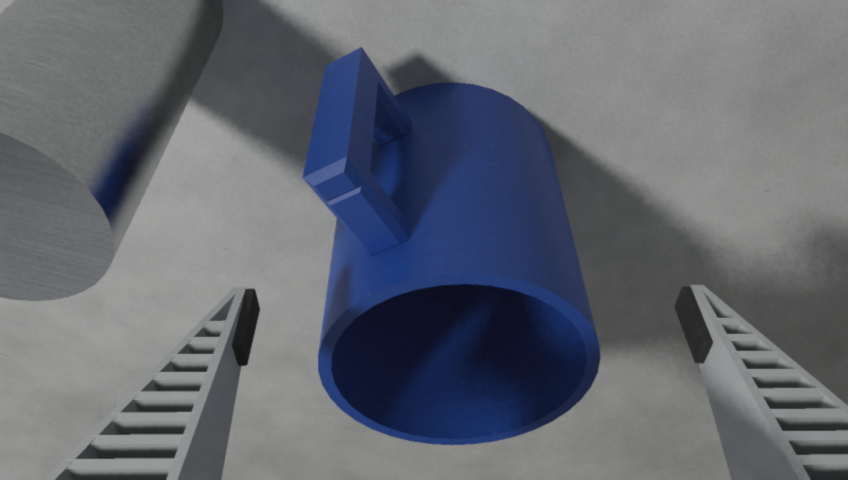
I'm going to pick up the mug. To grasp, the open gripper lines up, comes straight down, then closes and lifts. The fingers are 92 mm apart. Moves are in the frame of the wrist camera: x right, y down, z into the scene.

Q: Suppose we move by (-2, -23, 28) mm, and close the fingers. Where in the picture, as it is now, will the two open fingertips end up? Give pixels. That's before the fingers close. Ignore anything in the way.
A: (277, 200) and (630, 198)

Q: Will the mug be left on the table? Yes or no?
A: No
